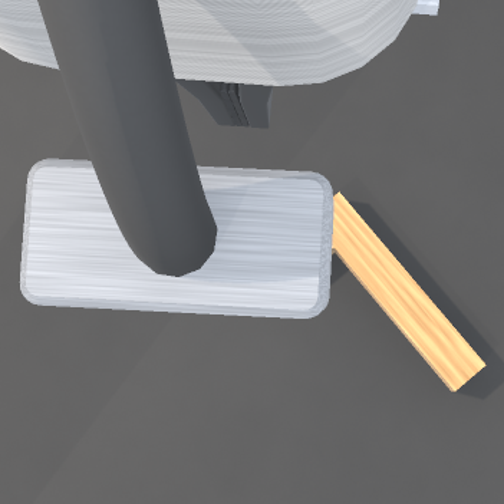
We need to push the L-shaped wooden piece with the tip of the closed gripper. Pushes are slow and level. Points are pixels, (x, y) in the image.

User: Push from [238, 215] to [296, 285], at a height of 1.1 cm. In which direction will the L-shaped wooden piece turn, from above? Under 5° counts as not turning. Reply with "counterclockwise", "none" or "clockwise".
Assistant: counterclockwise

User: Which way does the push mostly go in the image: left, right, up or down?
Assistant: down
